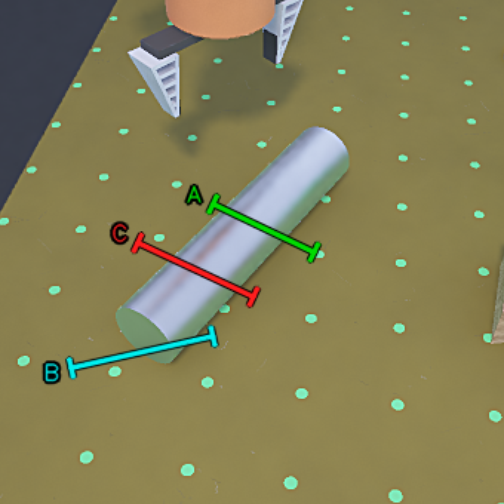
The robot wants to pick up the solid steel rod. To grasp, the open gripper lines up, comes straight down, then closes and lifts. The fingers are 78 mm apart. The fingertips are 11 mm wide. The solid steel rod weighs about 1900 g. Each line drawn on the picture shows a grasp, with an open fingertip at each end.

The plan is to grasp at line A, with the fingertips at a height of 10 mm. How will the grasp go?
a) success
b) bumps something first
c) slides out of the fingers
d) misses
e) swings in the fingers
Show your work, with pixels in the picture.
Open fingertips: (213, 204) and (314, 252)
Way in: clear.
The fingers overlap it by 31 mm from their tips.
Width at the pads: 40 mm
Once gripped, the pads press on it head-on.
Weight: about 1900 g
Center of mass: (244, 233), 19 mm horizontally from the middle of where it's gripped
That's more twist than the pads can resist.
Answer: e
